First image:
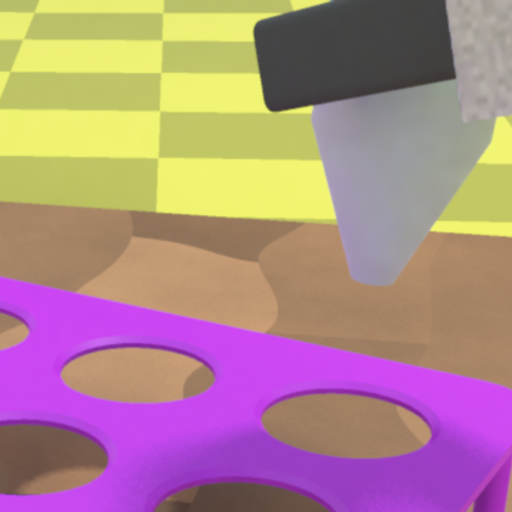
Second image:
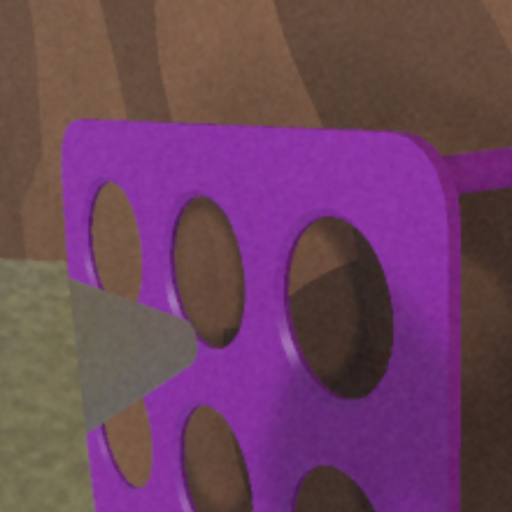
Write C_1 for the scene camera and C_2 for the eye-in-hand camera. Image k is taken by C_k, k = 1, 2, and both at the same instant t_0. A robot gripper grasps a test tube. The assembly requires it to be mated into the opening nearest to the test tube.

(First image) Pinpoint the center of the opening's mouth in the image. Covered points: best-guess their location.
(346, 417)
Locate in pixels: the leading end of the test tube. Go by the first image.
(372, 278)
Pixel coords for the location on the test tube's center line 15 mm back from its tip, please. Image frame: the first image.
(390, 180)
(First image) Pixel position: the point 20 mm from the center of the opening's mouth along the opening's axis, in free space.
(358, 297)
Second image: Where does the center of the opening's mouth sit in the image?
(329, 309)
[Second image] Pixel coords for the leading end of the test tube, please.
(184, 342)
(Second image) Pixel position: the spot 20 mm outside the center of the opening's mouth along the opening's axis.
(201, 330)
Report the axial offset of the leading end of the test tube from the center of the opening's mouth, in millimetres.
23.7
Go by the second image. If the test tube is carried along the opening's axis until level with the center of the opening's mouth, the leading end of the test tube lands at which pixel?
(338, 317)
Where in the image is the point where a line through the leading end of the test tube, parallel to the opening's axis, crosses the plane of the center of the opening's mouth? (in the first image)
(357, 422)
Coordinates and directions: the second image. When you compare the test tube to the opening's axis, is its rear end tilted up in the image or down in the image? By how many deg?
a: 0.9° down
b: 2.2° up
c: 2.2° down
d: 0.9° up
b
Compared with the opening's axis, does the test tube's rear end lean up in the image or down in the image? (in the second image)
up
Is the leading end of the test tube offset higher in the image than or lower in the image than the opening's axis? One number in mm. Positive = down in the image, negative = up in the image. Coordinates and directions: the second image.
1.3
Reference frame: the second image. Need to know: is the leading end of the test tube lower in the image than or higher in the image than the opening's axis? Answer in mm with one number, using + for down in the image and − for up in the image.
1.3
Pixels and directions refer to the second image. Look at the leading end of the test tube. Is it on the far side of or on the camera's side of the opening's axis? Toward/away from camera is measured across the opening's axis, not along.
camera's side
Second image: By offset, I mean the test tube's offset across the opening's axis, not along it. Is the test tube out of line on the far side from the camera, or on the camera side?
On the camera side, 1.8 mm.
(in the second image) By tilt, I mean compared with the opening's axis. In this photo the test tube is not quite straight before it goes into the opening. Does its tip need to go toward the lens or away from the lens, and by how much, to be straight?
Toward the lens, 4.1°
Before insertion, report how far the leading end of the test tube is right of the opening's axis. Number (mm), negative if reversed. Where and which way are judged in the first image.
1.7
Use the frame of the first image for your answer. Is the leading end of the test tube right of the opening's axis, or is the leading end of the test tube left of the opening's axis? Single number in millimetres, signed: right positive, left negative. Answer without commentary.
1.7
